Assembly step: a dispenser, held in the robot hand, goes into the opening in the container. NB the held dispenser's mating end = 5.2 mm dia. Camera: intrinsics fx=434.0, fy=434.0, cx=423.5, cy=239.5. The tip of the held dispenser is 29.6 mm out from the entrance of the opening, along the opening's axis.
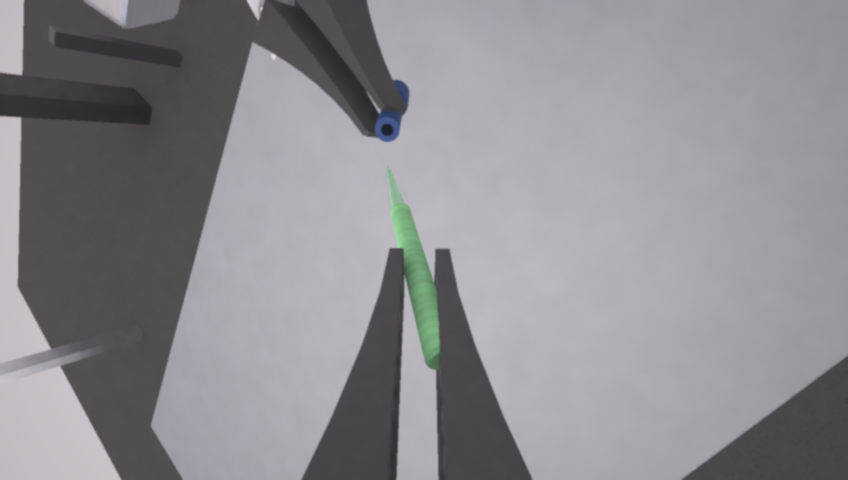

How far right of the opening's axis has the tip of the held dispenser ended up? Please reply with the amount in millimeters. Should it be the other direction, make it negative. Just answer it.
4.0
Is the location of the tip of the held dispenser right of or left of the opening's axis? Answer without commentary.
right
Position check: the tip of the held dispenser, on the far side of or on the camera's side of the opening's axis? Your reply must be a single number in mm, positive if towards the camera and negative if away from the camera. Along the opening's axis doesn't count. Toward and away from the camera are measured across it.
-7.4
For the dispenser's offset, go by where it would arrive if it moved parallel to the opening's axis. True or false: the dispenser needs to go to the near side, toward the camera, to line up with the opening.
True
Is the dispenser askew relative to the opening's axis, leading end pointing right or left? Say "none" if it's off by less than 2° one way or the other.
left
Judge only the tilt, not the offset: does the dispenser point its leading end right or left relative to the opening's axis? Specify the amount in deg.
9.2° left
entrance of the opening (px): (387, 129)
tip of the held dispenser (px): (387, 166)
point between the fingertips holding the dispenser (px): (419, 267)
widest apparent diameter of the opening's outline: 13 px
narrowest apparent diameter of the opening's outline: 12 px
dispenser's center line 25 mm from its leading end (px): (393, 188)
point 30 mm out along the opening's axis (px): (382, 148)
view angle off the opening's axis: 15.9°
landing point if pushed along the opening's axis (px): (391, 146)
